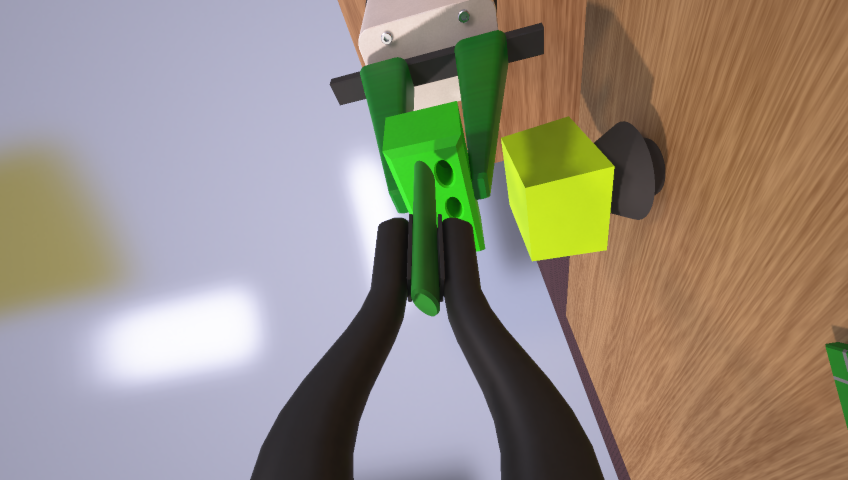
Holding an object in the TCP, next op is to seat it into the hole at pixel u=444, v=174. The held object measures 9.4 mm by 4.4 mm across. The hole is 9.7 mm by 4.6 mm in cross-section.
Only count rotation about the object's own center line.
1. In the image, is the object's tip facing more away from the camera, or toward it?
Away
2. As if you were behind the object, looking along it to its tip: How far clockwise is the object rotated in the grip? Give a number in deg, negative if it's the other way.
-22
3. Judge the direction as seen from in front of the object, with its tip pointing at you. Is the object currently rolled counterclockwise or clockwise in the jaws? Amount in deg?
22° clockwise
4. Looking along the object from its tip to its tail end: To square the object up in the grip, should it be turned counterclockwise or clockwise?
Counterclockwise
